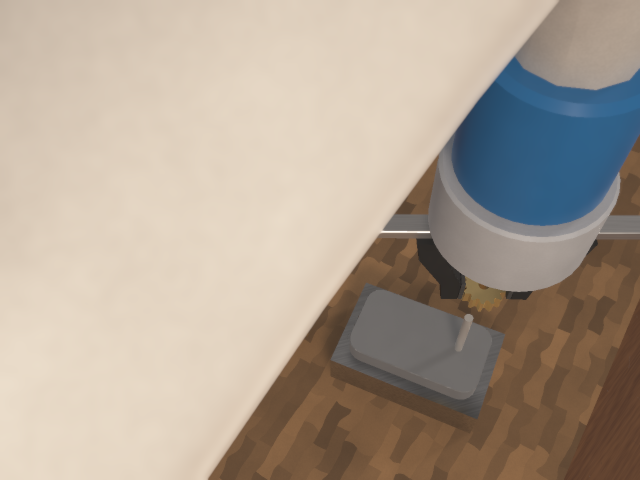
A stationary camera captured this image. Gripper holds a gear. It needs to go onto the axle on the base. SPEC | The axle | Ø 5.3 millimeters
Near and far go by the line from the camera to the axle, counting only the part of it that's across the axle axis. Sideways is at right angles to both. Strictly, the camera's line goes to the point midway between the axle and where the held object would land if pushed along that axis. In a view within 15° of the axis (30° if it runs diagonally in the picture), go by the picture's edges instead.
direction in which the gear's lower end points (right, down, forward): [-0.02, 0.58, 0.81]
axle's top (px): (468, 317)
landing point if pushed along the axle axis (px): (472, 316)
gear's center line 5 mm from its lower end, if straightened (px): (482, 288)
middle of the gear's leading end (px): (480, 292)
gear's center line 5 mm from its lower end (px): (482, 288)
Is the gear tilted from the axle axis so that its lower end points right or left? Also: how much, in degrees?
1.0° left
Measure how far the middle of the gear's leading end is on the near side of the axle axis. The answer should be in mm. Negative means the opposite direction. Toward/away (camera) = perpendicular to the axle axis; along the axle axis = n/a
-2
